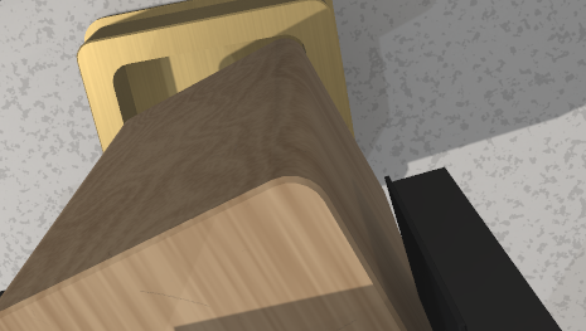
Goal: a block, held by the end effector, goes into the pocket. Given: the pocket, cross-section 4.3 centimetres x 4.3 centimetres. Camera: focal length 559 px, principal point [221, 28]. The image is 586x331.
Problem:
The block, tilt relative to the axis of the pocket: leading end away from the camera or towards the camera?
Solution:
away
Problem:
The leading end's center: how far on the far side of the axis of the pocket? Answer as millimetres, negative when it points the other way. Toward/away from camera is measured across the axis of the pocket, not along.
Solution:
+0.4
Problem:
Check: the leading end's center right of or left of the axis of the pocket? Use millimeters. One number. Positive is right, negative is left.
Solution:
+6.4
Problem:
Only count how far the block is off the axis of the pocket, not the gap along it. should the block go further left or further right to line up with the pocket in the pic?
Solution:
further left
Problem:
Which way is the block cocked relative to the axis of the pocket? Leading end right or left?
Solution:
right
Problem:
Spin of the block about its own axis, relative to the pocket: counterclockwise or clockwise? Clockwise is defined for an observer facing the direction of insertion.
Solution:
counterclockwise
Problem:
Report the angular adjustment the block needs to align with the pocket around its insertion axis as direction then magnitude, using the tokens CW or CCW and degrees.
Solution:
CW 19
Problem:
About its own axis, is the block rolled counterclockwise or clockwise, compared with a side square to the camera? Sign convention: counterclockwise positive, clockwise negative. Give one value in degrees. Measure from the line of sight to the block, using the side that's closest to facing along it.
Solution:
+35
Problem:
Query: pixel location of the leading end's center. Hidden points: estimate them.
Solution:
[252, 165]
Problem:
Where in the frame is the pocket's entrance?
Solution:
[223, 139]
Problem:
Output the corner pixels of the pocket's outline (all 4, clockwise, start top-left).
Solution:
[108, 67], [302, 31], [334, 207], [153, 235]
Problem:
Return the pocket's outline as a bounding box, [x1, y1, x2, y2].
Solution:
[108, 31, 334, 235]
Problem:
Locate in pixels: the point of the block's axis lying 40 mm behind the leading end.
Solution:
[239, 296]
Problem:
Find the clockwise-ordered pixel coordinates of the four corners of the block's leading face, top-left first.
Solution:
[118, 126], [291, 33], [389, 204], [217, 282]
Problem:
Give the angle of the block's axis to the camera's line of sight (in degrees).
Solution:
26 degrees
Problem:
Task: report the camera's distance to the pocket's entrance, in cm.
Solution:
12.8 cm
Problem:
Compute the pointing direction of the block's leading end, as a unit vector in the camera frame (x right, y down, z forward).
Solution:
[0.10, -0.21, 0.97]
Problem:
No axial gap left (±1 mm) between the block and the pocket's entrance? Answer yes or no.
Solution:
no
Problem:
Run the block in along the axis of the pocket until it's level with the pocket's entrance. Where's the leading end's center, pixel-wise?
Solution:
[252, 142]
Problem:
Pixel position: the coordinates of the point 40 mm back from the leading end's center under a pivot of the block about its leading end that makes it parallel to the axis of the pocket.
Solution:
[253, 307]
